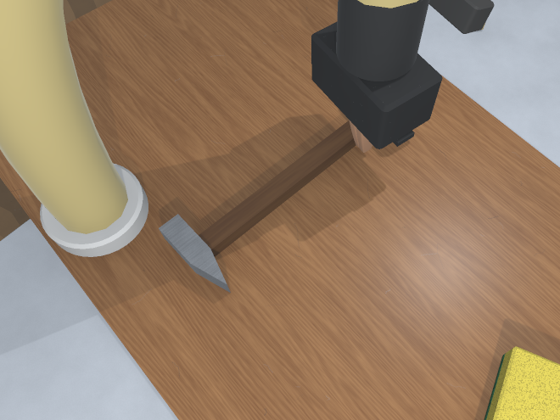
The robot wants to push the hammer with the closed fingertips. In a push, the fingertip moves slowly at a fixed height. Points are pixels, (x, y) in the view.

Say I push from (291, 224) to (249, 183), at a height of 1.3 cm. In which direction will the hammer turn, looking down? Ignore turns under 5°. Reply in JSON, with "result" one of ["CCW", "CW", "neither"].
{"result": "CCW"}
